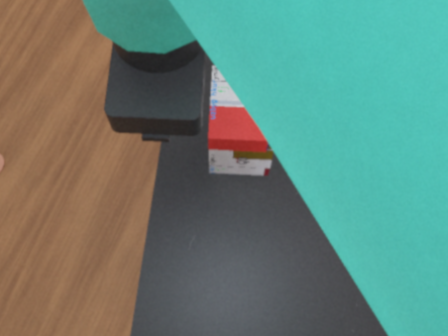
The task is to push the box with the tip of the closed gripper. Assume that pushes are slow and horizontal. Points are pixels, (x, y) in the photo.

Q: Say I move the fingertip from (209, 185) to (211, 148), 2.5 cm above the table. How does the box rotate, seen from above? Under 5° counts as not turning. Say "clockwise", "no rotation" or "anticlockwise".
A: clockwise
